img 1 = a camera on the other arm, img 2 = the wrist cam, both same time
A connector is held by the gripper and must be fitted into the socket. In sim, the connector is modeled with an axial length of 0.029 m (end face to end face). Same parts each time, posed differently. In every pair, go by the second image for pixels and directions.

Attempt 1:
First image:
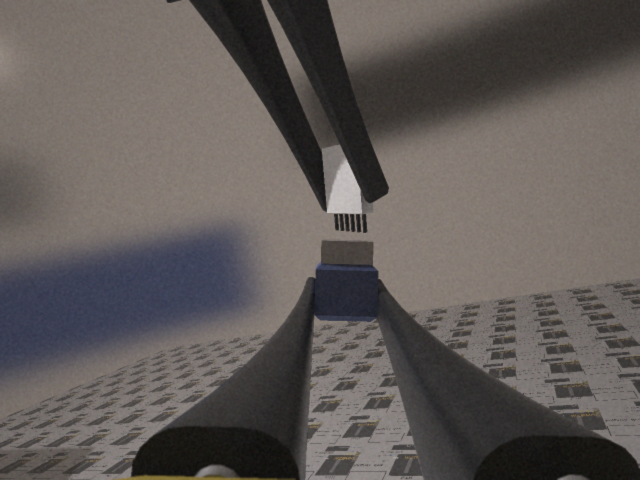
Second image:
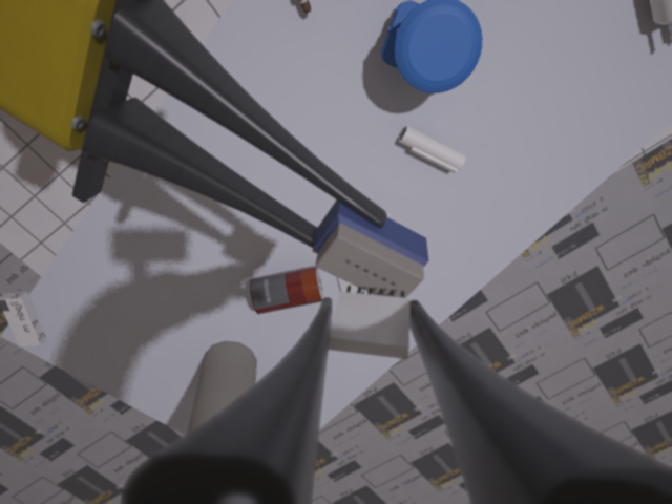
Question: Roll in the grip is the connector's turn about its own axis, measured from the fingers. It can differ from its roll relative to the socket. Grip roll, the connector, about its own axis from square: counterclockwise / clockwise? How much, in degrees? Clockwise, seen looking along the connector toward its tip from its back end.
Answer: Clockwise, 1 deg
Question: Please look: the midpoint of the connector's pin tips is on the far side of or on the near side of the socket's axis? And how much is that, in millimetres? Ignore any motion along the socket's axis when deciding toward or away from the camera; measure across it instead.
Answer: Far side, 3.8 mm
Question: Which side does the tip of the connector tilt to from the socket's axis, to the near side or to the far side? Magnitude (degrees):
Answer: Far side, 10 deg
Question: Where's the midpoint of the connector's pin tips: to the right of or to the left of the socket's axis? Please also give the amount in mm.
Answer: Right, 2.2 mm
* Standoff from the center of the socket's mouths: 3.4 mm

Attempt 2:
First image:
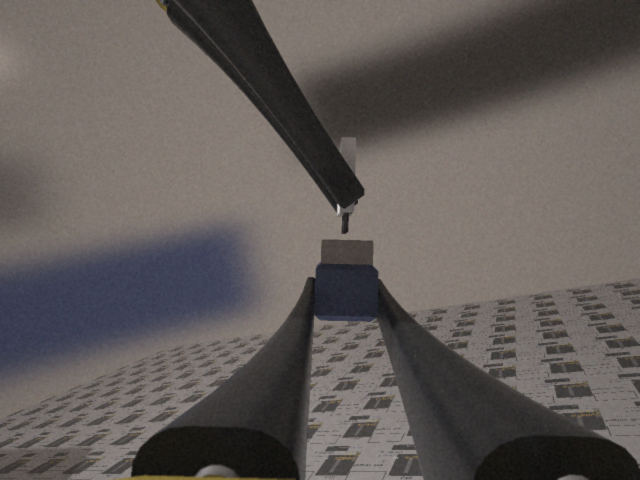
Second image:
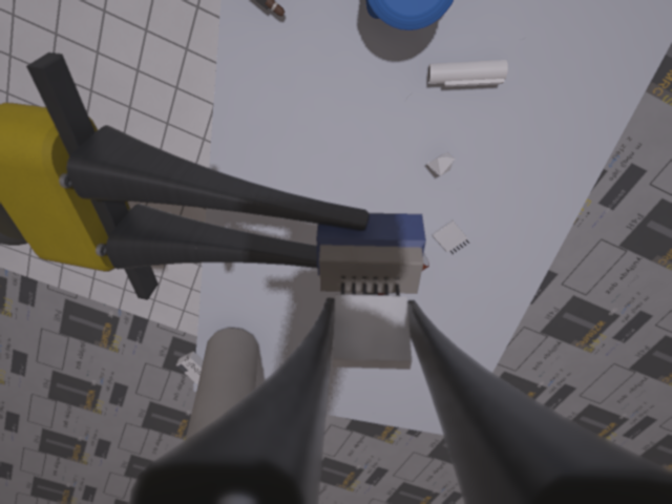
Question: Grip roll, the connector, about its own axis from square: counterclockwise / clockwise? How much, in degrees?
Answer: 0 deg
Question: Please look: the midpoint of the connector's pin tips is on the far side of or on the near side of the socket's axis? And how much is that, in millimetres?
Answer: 0.0 mm
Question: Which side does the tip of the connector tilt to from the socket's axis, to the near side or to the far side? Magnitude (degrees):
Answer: 0 deg
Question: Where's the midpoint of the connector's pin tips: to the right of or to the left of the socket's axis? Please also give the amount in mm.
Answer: 0.0 mm
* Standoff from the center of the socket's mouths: 2.6 mm

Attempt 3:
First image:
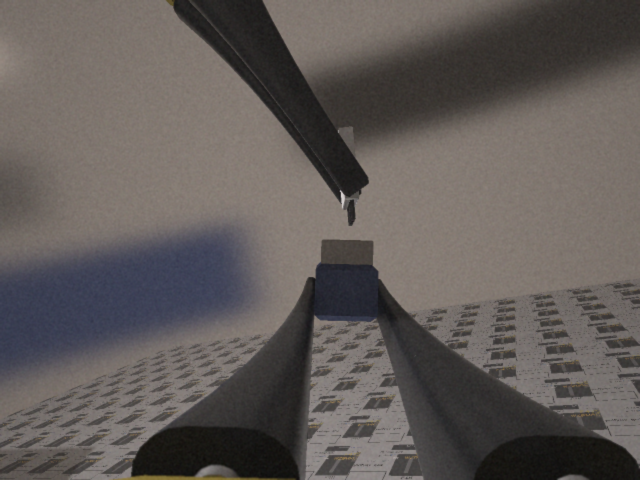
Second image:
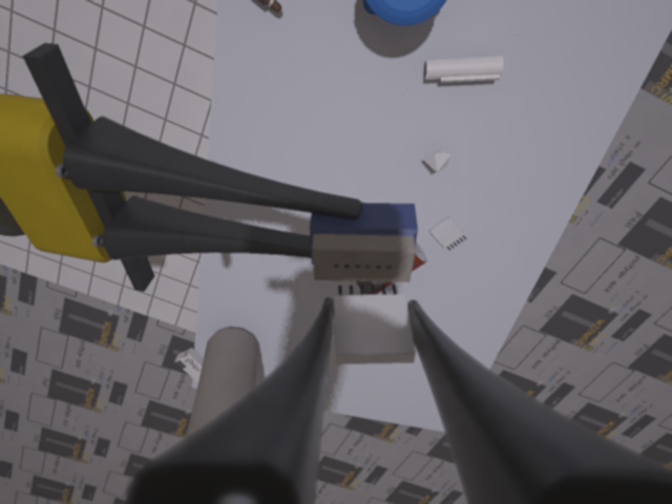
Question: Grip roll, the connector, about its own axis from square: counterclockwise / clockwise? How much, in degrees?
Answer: 0 deg
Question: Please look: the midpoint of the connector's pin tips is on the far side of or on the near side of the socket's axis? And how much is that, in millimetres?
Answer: Far side, 2.5 mm
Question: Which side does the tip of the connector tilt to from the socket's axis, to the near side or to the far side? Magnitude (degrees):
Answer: Far side, 6 deg
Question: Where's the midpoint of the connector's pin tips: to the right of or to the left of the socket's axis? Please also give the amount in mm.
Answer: Right, 1.3 mm
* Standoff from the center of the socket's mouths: 6.2 mm
